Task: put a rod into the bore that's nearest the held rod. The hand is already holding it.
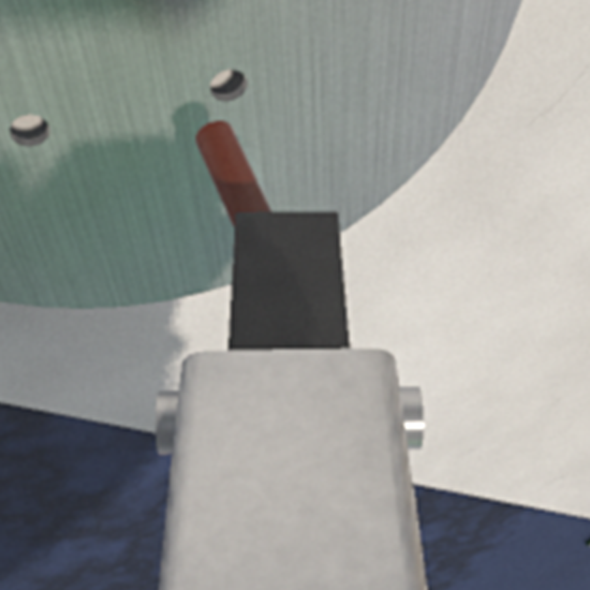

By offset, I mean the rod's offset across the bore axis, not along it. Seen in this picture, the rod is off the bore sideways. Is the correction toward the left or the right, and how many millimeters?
Toward the right, 4.3 mm
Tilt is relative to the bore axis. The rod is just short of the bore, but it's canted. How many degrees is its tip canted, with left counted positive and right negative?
+3°
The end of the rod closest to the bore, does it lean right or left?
It leans left.
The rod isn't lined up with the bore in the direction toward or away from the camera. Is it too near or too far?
Too near
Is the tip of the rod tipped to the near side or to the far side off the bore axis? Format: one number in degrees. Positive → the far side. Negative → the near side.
-6
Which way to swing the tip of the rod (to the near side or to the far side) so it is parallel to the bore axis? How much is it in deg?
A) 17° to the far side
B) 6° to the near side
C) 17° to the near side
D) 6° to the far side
D
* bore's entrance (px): (228, 85)
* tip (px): (214, 135)
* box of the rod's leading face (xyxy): [194, 120, 232, 149]
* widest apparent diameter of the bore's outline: 39 px
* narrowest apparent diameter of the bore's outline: 30 px
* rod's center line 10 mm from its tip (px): (240, 193)
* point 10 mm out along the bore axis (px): (248, 133)
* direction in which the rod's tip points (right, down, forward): [-0.37, -0.81, 0.45]
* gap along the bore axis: 12.9 mm
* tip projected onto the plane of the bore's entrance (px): (190, 72)
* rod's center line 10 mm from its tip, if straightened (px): (234, 189)
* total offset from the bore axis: 6.3 mm
